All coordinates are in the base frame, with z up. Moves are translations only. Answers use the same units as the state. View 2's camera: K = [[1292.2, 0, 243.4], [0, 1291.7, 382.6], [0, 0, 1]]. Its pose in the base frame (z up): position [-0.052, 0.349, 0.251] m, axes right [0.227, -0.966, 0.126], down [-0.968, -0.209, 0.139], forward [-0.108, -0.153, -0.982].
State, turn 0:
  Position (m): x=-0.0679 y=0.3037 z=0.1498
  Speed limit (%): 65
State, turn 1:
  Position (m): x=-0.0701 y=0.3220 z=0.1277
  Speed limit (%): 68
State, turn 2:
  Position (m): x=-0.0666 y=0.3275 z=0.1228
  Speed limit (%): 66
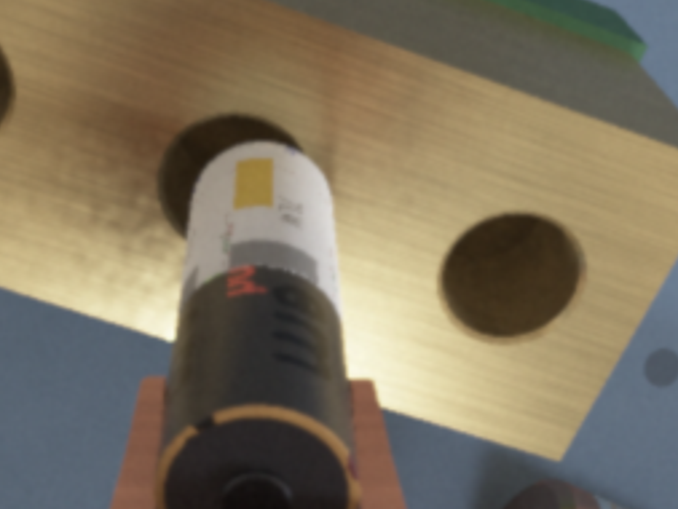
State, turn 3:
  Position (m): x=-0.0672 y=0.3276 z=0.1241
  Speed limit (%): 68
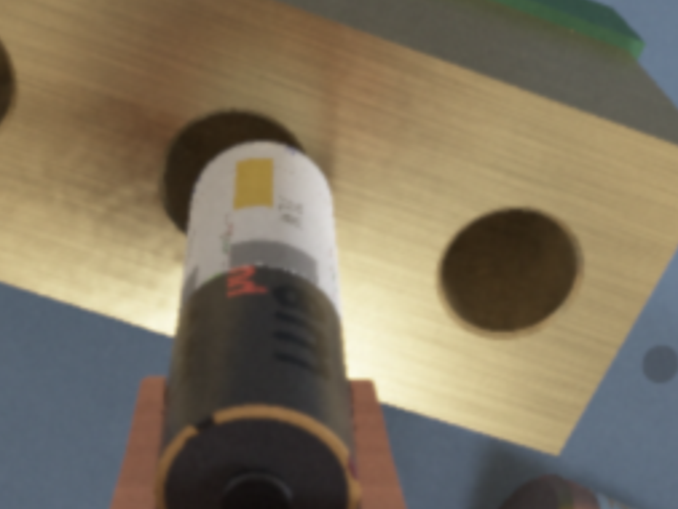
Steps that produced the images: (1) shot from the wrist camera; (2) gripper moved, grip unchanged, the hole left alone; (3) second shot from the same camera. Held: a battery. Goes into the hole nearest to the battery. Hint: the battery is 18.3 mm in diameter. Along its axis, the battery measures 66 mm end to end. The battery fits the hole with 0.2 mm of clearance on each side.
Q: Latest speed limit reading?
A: 68%

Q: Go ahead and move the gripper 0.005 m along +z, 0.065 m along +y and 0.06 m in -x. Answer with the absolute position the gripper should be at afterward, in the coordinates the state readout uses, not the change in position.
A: x=-0.1272 y=0.3926 z=0.1291
